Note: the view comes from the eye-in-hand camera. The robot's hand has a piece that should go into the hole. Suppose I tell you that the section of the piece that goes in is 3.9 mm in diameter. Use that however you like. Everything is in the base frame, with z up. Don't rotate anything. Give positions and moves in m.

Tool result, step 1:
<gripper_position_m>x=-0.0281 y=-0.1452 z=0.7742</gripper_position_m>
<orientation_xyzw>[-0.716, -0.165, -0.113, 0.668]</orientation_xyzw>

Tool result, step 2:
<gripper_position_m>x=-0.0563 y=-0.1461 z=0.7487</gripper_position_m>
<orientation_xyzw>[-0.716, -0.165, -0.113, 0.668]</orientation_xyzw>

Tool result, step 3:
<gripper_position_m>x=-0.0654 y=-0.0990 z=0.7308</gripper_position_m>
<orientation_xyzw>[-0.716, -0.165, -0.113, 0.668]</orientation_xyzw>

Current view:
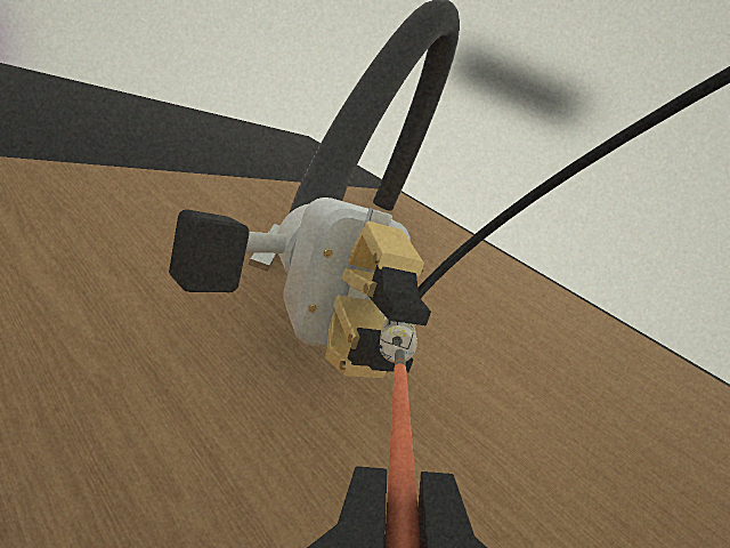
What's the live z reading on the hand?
0.7308 m
